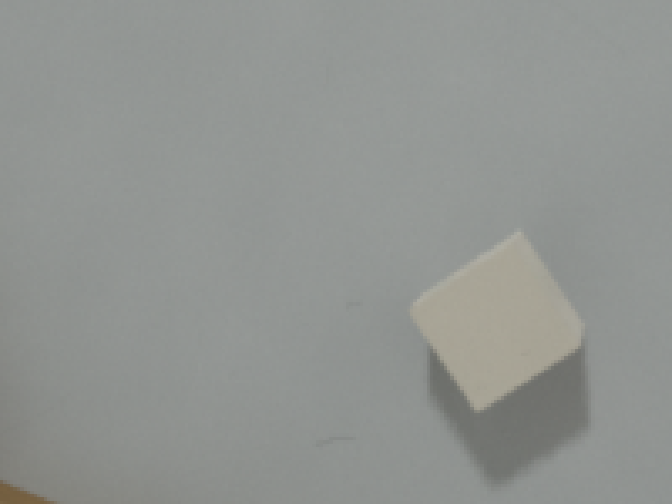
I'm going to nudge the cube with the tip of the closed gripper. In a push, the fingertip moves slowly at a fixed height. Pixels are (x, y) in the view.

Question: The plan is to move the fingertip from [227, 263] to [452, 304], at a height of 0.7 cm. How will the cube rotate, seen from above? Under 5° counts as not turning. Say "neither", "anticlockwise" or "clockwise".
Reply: neither
